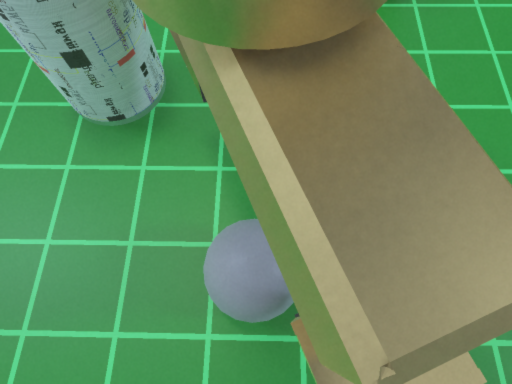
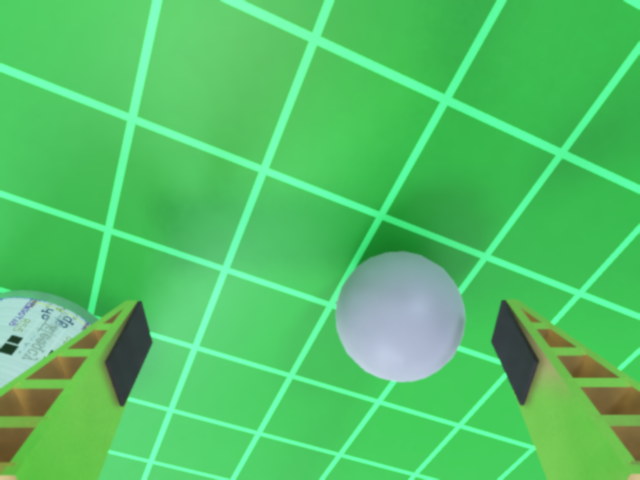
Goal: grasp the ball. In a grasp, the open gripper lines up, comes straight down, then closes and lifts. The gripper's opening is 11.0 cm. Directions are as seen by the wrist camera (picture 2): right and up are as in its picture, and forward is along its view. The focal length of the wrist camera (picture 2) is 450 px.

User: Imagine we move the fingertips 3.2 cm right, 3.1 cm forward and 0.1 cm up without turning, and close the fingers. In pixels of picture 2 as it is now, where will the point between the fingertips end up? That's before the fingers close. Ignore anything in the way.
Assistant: [404, 303]

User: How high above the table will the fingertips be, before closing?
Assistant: 1.8 cm

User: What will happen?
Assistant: It's held firmly, and lifts cleanly.

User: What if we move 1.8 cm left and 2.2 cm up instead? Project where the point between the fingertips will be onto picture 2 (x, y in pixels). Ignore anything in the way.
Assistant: [265, 250]

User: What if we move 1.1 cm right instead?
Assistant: [355, 321]

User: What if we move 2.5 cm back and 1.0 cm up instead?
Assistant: [321, 301]
